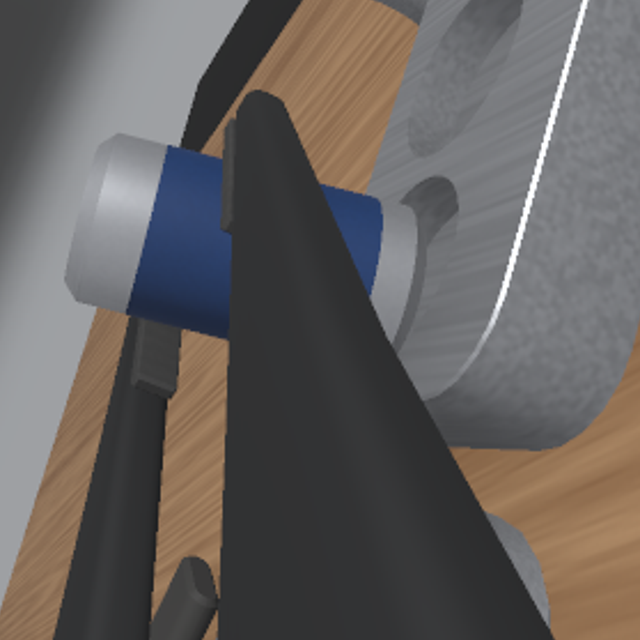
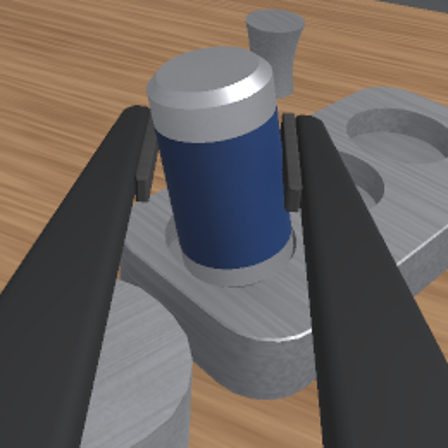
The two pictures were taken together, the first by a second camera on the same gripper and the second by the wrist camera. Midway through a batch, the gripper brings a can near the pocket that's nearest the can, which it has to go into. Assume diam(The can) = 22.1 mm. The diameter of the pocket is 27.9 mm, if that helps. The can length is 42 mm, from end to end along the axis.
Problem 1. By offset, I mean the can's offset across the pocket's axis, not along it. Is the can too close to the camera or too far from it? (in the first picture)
Too close
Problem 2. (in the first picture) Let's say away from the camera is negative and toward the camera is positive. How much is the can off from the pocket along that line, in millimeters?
+8.6 mm
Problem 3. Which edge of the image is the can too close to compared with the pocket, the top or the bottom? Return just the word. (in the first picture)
bottom
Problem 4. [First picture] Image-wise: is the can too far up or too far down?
Too far down
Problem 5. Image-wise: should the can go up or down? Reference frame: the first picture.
Up
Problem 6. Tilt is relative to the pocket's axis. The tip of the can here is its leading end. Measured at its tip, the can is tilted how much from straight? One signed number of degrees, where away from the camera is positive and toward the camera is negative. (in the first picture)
-6.9°
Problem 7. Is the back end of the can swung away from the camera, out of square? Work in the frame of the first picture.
Yes
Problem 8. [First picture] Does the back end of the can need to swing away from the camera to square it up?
No
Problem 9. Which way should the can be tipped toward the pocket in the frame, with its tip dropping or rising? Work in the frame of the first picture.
dropping
